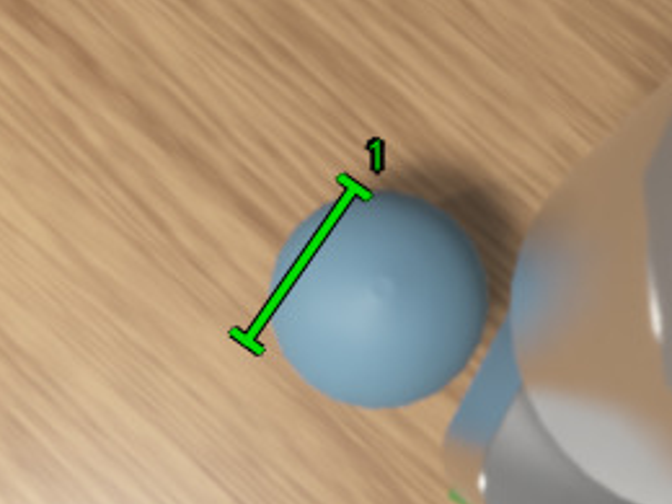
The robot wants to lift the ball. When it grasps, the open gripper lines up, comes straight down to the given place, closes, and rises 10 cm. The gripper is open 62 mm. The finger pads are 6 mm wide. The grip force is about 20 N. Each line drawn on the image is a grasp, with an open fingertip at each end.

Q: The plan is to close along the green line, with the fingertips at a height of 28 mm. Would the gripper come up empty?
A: Yes.
